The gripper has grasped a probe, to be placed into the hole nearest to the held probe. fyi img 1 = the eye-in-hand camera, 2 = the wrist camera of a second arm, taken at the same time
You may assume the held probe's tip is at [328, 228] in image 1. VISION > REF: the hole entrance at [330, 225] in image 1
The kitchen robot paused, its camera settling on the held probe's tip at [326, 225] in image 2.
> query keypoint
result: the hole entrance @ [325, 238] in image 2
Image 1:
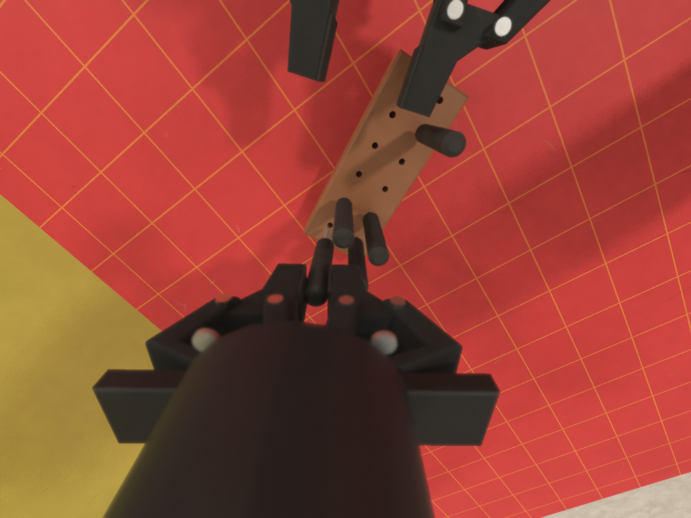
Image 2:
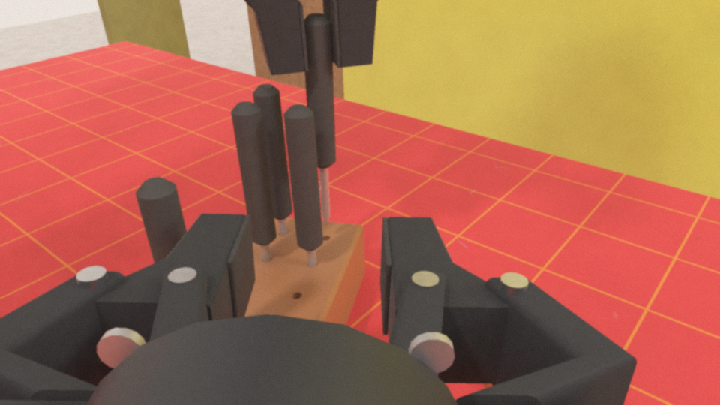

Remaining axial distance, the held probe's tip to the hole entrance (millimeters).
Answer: 6 mm
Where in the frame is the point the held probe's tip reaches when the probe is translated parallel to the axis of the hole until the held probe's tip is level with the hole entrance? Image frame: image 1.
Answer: [329, 224]
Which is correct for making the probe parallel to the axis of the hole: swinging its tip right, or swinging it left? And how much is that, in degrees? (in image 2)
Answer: 1° right
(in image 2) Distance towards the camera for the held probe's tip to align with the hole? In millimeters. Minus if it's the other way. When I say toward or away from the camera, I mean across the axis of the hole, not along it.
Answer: 0
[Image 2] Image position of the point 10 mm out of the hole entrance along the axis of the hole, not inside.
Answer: [324, 214]
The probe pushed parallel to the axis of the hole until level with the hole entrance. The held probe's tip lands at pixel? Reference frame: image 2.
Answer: [327, 238]
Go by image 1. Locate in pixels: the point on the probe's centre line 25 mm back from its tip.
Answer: [325, 245]
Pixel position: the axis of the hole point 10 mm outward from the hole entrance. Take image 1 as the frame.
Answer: [329, 231]
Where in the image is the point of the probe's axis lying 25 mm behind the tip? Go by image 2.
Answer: [323, 164]
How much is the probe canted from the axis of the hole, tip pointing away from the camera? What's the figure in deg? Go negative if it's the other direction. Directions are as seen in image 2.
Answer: 1
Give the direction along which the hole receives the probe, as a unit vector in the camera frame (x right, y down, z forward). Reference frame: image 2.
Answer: [0.02, 0.86, 0.51]
